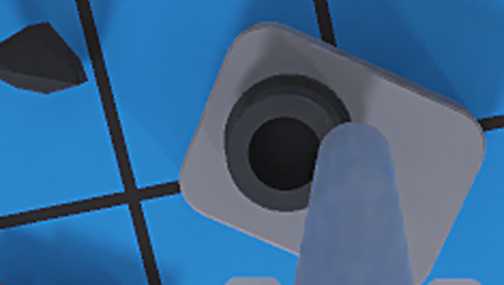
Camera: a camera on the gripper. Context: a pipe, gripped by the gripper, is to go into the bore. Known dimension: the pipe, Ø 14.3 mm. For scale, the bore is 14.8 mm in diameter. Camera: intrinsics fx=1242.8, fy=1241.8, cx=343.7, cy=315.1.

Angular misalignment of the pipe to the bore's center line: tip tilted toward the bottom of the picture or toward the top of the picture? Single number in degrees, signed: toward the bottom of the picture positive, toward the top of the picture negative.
0.1

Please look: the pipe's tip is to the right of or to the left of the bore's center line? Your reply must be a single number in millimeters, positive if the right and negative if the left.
13.9

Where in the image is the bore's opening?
(284,154)

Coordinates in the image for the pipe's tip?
(354,158)

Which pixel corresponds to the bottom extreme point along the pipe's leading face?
(354,195)

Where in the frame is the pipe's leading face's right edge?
(392,159)

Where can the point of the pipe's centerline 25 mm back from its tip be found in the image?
(354,182)

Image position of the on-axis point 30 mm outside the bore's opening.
(275,181)

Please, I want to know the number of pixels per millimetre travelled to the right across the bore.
5.0

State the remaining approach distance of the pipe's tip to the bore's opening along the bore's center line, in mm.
Can't tell exactly from nearly end-on: roughly 3 to 29 mm. A look from the side would settle it.

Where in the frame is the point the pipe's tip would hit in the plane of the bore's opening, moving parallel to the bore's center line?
(354,151)

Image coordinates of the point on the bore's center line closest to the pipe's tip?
(282,161)

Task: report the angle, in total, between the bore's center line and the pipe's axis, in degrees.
0.1
